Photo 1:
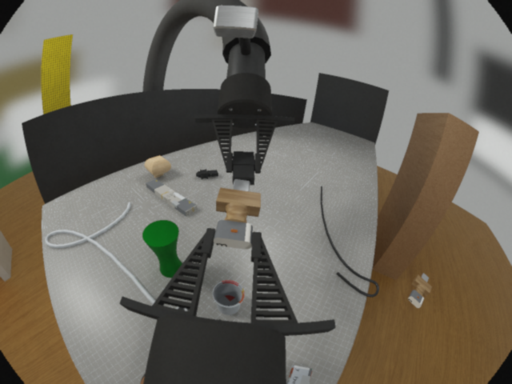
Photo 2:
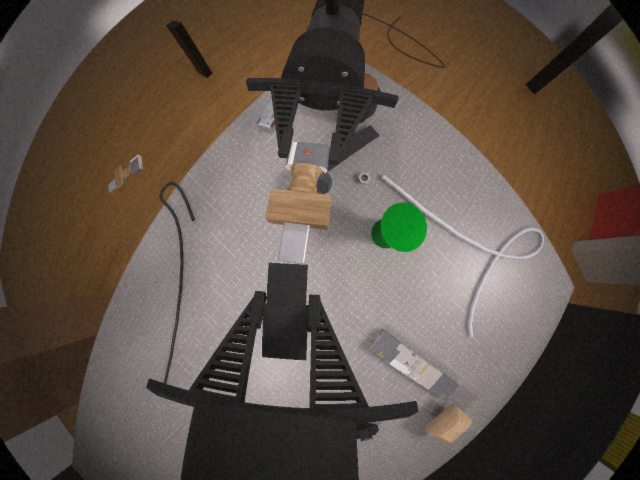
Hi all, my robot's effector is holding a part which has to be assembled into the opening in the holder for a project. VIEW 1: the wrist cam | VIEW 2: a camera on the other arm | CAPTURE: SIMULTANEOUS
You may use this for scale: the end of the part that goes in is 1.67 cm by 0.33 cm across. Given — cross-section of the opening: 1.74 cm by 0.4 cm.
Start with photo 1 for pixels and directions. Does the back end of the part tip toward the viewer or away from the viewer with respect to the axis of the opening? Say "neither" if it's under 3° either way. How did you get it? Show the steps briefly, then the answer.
If it were straight, the part would be seen about 36° from end-on
It's seen about 35° from end-on
Its back end leans 36 - 35 = 1° toward the viewer, so its leading end points away from the viewer
Final answer: neither

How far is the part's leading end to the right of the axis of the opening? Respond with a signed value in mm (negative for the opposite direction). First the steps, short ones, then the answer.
Leading end at (242, 181), opening at (243, 181)
Gap along the axis ≈ 1.3 mm
Pushed straight in, it lands at (242, 180)
Its miss has a component of 1.4 px to the left
Scale that way ≈ 0.95 px/mm
Offset = 1.4 / 0.95 = 1.5 mm
Final answer: -1.5

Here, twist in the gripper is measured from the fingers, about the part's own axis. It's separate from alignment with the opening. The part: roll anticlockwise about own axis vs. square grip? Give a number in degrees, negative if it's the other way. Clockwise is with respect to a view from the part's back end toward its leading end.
-5

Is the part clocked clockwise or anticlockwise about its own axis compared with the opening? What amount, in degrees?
5° clockwise

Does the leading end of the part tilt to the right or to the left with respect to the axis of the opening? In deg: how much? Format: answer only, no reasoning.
5° right

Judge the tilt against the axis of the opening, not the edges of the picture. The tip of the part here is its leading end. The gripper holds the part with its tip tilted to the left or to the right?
The tip is tilted to the right.

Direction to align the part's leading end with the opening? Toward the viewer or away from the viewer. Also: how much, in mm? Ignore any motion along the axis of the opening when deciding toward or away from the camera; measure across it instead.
0.8 mm away
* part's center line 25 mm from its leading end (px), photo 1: (239, 196)
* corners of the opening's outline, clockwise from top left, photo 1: (235, 179), (251, 179), (251, 182), (235, 182)
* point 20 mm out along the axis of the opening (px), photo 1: (243, 193)
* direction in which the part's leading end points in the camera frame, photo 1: [0.03, -0.61, 0.79]
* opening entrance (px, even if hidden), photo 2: (288, 264)
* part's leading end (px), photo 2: (291, 262)
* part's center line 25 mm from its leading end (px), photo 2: (297, 222)
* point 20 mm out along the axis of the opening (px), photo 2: (290, 232)
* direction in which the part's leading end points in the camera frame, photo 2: [-0.13, 0.98, -0.17]
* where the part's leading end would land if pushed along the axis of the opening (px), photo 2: (291, 264)
